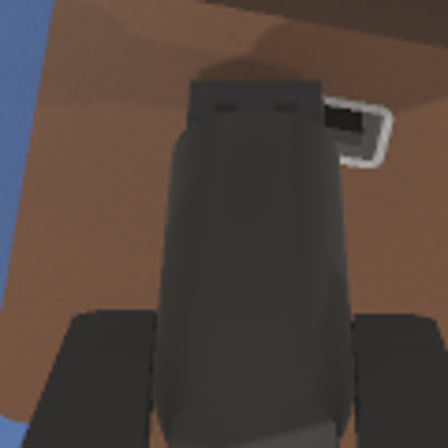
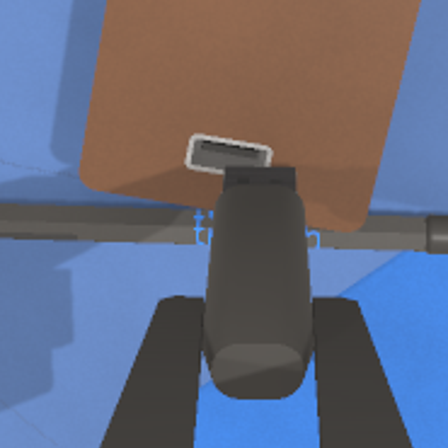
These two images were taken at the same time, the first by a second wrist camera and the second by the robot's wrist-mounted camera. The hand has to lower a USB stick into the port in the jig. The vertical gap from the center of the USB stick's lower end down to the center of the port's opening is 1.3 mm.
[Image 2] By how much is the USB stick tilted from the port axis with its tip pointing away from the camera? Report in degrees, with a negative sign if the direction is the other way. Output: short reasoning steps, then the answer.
If it were straight, the USB stick would be seen about 26° from end-on
It's seen about 26° from end-on
Its rear end leans 26 - 26 = 0°
Final answer: 0
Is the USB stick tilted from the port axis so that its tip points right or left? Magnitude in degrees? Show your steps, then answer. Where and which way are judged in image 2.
Tip at (259,178)
50 mm back along its center line: (257,359)
If it were straight, that would be at (266,359)
The difference has a component of 8.4 px left
At about 8.08 px/mm, that's 8.4 / 8.08 = 1.0 mm
Its rear end leans asin(1.0 / 50) = 1° that way, so its tip points right
Final answer: 1° right
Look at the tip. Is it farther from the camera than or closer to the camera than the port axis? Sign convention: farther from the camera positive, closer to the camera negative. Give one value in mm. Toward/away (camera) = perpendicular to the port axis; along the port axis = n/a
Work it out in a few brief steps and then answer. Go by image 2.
Image 2: tip at (259,178), port at (228,157)
Image 1: tip at (256,101), port at (312,126)
Let g be the gap along the axis, d the offset away from image 2's camera, and s the offset to the right in image 2
s ≈ 5.2 mm
In image 2 it looks 3.3 mm out along the axis: 0.43 g + 0.9 d - 0.03 s = 3.3
In image 1 it looks -2.3 mm out along the axis: 0.46 g - 0.89 d - 0.01 s = -2.3
Solving: g = 1.3 mm, d = 3.2 mm
Final answer: 3.2
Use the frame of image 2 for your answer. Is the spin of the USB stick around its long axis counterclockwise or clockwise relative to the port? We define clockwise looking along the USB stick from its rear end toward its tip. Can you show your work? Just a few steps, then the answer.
Across its tip, its midline runs from (224,177) to (295,178)
Matched to the port, that would run from (224,171) to (294,184)
So it's rolled about 11° counterclockwise
Final answer: counterclockwise
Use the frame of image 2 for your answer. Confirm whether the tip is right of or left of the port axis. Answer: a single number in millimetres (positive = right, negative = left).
5.2
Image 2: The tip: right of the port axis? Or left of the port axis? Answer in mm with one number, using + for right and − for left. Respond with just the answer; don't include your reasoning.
5.2
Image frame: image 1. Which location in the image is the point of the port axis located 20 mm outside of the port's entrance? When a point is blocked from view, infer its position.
(313,235)
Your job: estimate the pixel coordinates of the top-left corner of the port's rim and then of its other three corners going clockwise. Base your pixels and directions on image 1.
(251,90), (385,115), (373,161), (241,137)
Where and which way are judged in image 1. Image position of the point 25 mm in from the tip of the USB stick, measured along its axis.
(254,239)
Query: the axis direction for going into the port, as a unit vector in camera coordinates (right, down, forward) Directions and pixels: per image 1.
[0.01, -0.29, 0.96]
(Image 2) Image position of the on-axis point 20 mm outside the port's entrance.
(227,214)
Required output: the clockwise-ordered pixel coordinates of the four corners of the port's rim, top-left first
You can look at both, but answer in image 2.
(195,137), (268,150), (262,176), (189,164)
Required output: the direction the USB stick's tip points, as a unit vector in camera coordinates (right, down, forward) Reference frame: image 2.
[-0.01, -0.29, 0.96]
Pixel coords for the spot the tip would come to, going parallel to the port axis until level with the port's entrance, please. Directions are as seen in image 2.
(259,174)
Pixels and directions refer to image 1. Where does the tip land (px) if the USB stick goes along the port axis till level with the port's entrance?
(256,94)
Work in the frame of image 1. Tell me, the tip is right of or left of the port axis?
left
